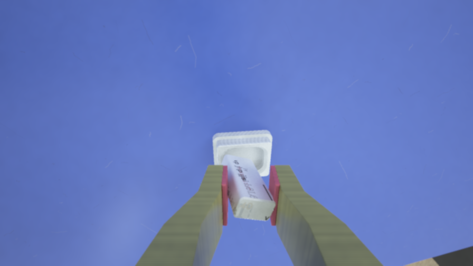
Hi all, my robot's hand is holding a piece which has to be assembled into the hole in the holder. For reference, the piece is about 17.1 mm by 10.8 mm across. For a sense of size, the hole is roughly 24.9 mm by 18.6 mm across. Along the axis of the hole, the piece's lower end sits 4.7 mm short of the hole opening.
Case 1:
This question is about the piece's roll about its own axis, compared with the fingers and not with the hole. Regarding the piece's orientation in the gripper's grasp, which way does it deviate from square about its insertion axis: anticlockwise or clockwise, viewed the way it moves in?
Clockwise
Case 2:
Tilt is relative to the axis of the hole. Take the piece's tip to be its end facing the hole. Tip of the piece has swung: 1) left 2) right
1
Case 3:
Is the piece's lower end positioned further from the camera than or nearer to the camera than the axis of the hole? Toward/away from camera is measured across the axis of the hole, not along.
nearer
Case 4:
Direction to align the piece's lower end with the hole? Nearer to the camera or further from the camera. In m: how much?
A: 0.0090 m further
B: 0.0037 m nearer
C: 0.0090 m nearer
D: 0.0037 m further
D
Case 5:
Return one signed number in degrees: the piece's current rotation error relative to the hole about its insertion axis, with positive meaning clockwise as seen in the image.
21
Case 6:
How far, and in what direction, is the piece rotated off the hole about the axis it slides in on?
21 degrees clockwise
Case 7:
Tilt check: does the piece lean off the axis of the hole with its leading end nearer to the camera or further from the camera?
further
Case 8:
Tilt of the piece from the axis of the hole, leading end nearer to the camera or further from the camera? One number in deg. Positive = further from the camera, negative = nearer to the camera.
7
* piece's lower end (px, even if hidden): [235, 164]
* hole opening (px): [244, 162]
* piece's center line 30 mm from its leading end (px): [250, 198]
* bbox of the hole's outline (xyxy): [223, 148, 264, 174]
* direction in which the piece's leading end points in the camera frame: [-0.22, -0.38, 0.90]
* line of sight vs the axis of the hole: 40 degrees
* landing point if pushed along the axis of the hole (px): [234, 159]
